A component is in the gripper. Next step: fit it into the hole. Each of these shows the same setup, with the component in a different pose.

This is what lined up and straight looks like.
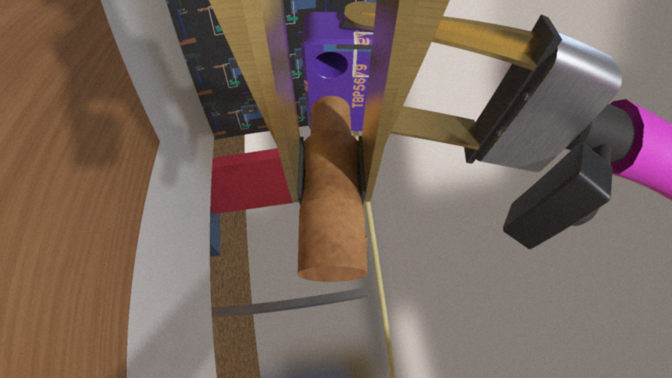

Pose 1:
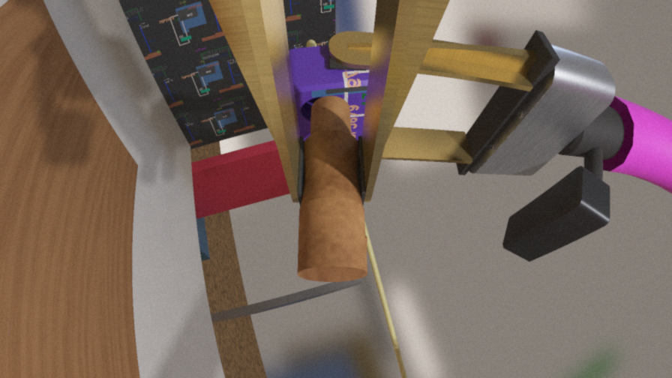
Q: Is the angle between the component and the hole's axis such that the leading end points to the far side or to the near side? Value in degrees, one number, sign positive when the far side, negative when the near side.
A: 3
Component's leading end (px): (330, 108)
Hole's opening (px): (319, 110)
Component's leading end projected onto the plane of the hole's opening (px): (329, 101)
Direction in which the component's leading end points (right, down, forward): [-0.02, -0.88, 0.47]

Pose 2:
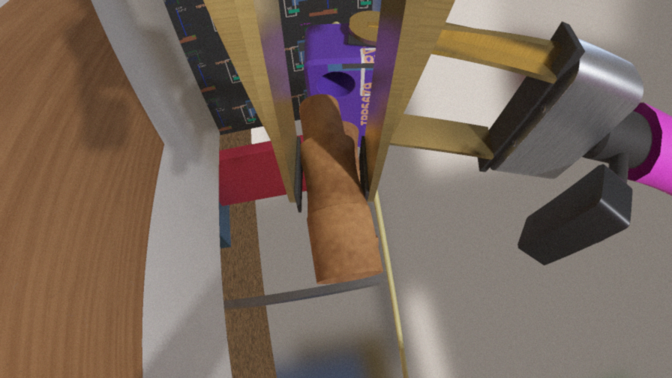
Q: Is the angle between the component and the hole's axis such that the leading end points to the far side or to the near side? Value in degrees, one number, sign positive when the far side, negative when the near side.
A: -4
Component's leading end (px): (318, 105)
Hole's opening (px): (336, 85)
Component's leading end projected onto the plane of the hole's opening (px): (318, 83)
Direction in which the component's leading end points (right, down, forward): [-0.17, -0.91, 0.37]

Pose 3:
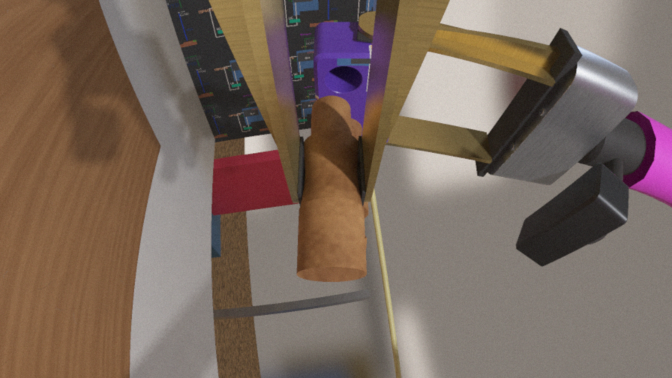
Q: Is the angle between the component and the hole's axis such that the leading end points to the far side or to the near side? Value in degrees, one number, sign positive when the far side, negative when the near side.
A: 0
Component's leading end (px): (331, 108)
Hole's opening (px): (343, 80)
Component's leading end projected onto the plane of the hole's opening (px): (330, 81)
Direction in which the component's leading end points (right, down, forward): [-0.01, -0.88, 0.47]

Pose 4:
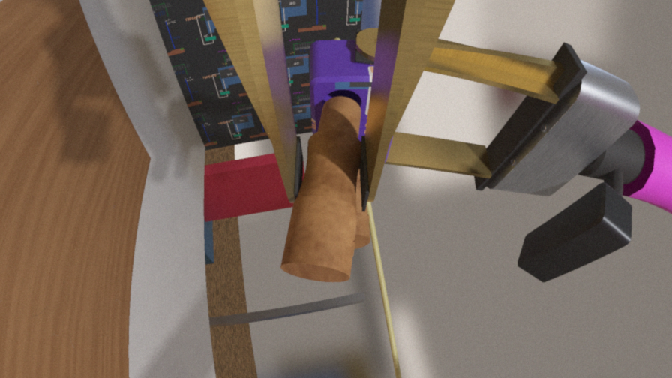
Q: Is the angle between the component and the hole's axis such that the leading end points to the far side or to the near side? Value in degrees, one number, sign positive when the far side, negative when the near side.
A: 1
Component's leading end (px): (342, 109)
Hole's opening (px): (341, 103)
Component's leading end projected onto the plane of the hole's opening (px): (341, 103)
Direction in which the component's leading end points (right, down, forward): [0.13, -0.87, 0.47]

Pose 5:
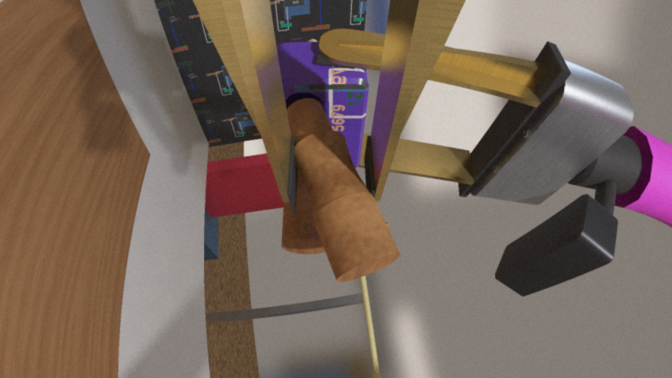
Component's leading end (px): (303, 111)
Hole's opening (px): (303, 106)
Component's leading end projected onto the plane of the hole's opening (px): (303, 106)
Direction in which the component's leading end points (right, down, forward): [-0.35, -0.84, 0.42]

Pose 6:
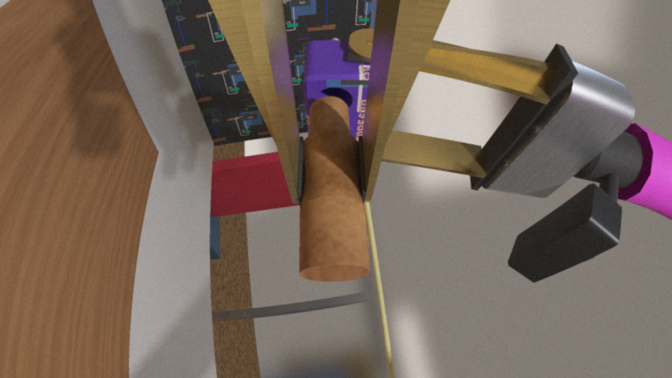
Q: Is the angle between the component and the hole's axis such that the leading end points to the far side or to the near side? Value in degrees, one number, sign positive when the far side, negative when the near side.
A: 1
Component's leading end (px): (329, 109)
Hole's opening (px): (333, 100)
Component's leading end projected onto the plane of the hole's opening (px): (328, 95)
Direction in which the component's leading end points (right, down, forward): [-0.04, -0.87, 0.49]

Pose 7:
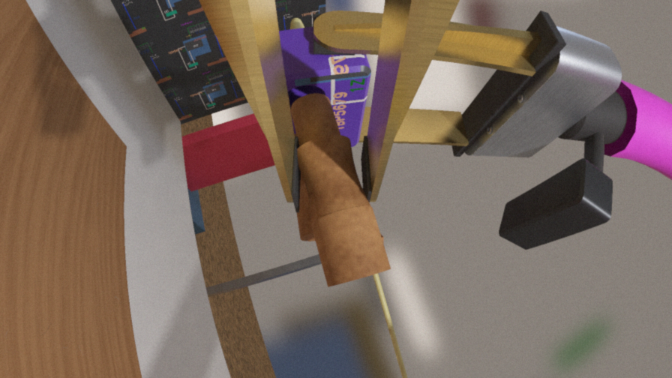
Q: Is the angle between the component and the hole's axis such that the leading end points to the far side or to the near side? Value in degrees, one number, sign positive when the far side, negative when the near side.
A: -3
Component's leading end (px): (309, 104)
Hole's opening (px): (304, 98)
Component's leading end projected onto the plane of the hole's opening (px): (308, 97)
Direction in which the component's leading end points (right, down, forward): [-0.27, -0.92, 0.27]
